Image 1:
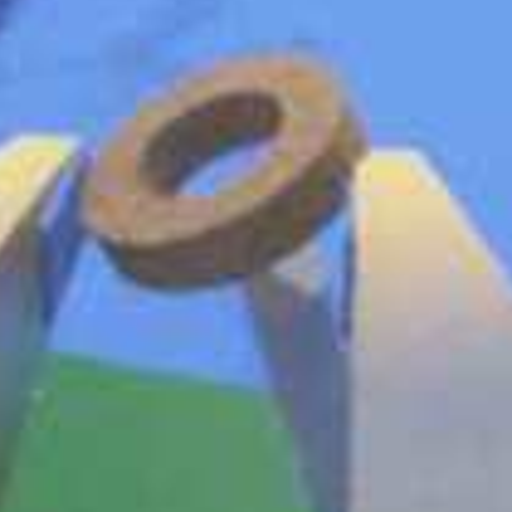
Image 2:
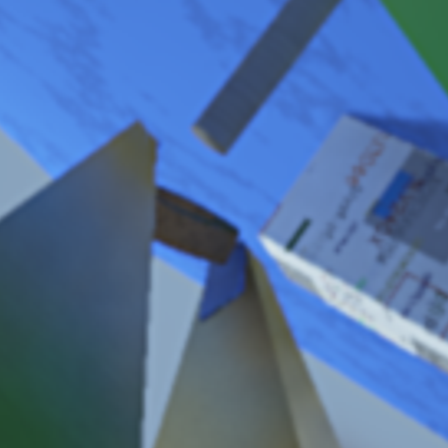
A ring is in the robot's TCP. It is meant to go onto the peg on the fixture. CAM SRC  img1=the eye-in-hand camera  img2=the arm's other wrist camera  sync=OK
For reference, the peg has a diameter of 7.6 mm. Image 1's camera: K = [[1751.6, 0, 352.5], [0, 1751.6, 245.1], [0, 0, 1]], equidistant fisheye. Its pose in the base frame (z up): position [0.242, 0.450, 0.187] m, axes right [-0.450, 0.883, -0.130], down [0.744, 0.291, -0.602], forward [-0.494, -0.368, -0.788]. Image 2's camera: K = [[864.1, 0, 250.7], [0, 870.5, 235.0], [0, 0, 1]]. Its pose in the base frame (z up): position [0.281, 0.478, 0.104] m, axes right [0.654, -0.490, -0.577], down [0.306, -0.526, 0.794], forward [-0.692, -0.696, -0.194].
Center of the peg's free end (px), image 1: [282, 274]
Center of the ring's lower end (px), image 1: [237, 196]
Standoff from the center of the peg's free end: 1.1 cm
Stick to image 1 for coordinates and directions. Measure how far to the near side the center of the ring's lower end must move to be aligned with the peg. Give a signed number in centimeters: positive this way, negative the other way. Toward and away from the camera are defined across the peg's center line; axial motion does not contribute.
0.1
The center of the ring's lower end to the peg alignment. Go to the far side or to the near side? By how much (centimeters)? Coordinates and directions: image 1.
Near side, 0.1 cm
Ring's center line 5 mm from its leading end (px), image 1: [211, 149]
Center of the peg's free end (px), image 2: [208, 141]
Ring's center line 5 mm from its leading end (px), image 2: [164, 228]
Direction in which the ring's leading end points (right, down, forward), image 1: [0.38, 0.73, 0.57]
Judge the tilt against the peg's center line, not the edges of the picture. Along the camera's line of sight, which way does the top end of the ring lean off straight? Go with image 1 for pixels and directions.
Away from the camera
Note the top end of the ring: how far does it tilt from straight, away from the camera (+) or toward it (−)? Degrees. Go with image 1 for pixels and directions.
17°
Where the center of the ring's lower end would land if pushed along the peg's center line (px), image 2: [216, 148]
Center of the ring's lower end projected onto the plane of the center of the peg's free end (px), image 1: [260, 275]
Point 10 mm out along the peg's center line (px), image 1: [262, 202]
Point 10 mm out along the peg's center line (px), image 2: [172, 189]
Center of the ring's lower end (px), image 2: [177, 200]
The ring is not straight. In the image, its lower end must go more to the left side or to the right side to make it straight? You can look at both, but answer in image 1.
left
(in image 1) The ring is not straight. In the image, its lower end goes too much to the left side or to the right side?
right
